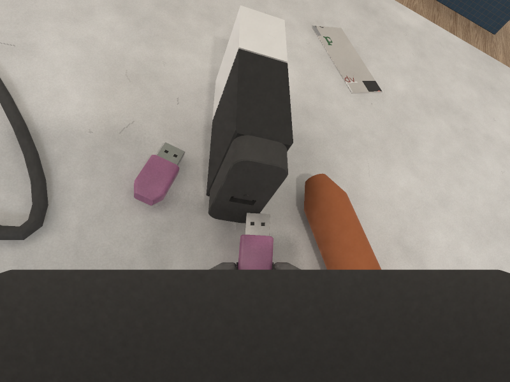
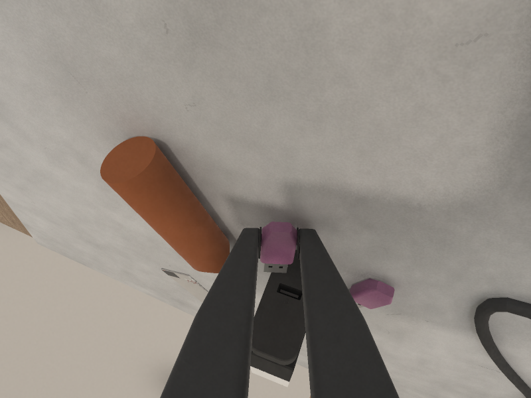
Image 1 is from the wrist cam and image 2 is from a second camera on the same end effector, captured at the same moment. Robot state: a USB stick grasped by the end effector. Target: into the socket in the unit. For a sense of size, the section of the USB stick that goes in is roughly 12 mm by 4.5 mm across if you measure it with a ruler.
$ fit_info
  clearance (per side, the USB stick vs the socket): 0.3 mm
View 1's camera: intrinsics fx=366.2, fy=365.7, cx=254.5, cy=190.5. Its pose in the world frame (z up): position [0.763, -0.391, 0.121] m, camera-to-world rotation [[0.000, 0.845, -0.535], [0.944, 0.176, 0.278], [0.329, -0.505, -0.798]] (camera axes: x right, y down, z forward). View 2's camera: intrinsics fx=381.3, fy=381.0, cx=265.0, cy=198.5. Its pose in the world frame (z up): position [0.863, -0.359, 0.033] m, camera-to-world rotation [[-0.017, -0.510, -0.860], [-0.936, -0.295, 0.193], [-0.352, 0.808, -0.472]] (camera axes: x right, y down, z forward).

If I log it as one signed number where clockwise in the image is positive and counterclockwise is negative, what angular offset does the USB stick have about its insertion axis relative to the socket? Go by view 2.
-19.2°
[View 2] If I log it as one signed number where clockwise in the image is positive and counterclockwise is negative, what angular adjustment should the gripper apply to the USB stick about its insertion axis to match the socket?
19.2°
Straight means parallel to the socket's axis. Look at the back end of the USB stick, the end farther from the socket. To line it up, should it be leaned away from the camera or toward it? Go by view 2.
Toward it
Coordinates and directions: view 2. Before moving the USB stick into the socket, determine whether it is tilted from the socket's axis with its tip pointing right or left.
Left
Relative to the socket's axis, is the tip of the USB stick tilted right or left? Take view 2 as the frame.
Left
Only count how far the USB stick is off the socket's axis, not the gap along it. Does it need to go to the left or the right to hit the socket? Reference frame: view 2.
right
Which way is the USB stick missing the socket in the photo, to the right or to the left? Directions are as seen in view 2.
It's missing it to the left.
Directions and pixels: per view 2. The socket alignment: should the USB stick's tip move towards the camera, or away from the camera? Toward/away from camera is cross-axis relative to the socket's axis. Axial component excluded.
Towards
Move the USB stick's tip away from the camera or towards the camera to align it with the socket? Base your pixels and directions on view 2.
Towards
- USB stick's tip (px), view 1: (258,214)
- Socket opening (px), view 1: (242,200)
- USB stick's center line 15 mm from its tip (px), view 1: (256,243)
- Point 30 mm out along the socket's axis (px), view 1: (241,259)
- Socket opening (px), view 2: (289,291)
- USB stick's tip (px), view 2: (274,268)
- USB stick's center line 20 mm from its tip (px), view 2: (277,247)
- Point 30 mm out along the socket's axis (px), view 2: (292,271)
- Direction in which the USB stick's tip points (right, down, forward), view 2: [-0.05, 0.65, 0.76]
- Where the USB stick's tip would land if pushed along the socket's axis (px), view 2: (274,269)
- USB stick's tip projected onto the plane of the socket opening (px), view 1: (258,212)
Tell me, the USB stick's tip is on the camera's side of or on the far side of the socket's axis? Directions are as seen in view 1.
Far side
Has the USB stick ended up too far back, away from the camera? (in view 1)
Yes
